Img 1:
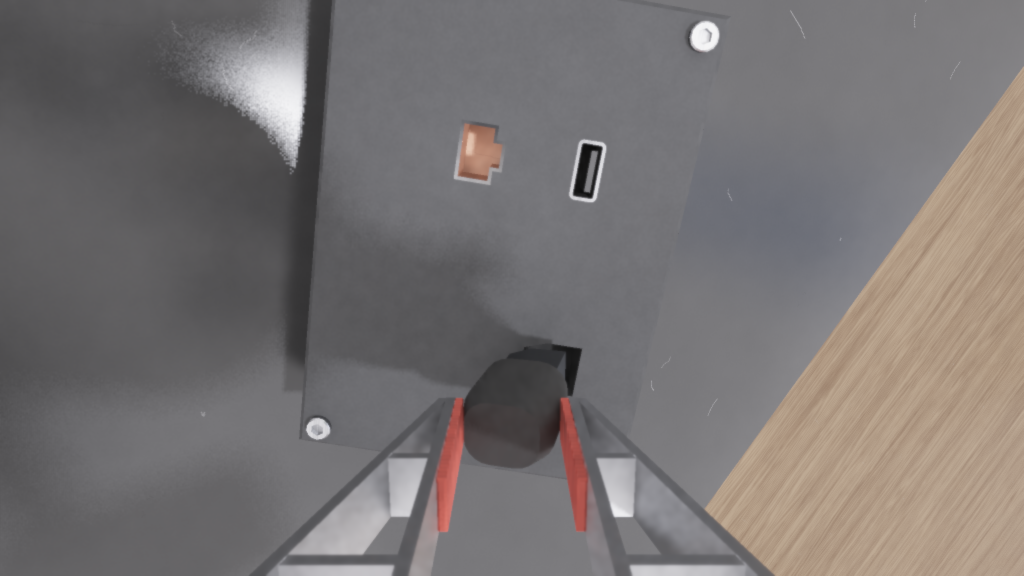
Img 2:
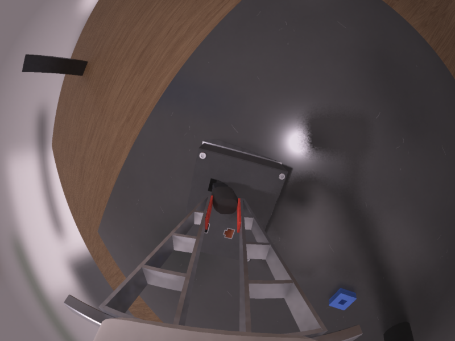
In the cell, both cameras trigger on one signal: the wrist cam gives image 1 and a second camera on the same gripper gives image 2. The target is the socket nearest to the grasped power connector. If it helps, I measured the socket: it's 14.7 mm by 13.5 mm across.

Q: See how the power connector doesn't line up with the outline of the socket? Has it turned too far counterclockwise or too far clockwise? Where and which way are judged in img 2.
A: counterclockwise
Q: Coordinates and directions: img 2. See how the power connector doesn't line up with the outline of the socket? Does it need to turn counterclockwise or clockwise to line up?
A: clockwise
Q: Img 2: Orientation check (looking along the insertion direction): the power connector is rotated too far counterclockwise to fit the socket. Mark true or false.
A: True
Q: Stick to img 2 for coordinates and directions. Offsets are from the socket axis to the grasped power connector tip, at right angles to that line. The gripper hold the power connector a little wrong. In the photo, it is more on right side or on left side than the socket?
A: Right side
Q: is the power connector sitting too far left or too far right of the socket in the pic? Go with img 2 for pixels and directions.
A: too far right
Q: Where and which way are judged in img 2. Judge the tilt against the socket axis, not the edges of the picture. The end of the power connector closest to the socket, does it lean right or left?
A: It leans left.
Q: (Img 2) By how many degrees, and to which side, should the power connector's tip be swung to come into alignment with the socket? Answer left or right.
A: 14.4 degrees, right
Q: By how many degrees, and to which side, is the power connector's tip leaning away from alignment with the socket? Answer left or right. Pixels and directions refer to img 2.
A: 14.4 degrees, left
